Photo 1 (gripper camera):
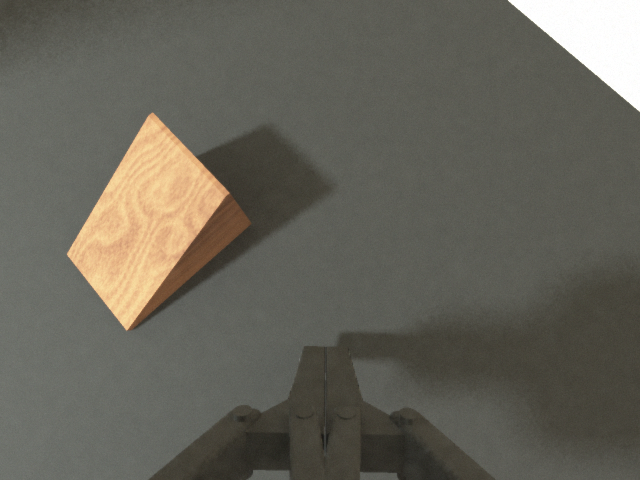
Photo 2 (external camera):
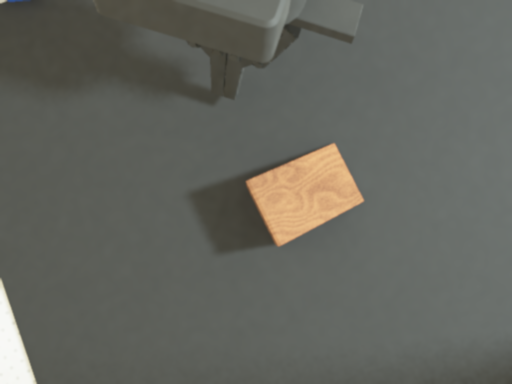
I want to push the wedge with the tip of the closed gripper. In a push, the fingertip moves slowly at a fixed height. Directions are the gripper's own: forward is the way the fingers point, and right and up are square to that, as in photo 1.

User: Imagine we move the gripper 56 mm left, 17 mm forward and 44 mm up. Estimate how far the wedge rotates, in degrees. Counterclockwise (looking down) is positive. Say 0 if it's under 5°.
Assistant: 0

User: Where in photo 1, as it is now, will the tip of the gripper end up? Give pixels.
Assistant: (188, 233)
